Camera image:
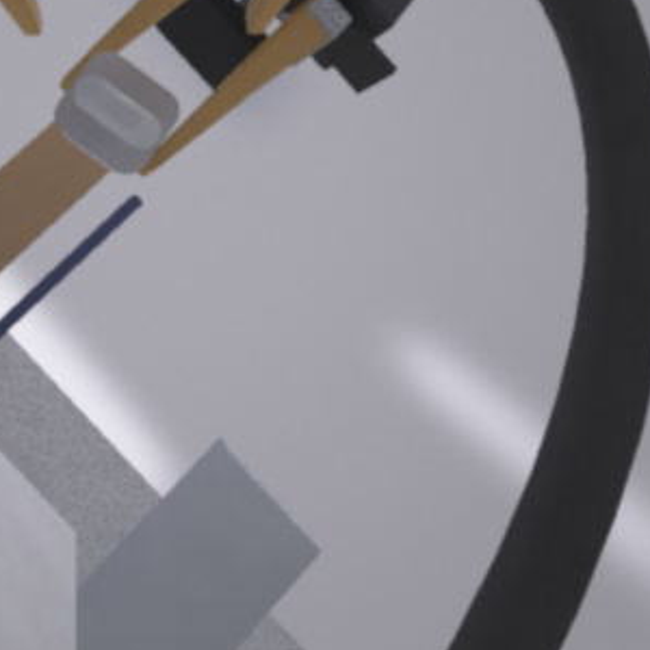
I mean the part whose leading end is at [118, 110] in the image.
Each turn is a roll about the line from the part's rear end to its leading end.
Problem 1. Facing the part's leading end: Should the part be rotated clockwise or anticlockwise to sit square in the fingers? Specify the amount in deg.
11° clockwise
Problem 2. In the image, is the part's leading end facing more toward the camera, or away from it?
toward
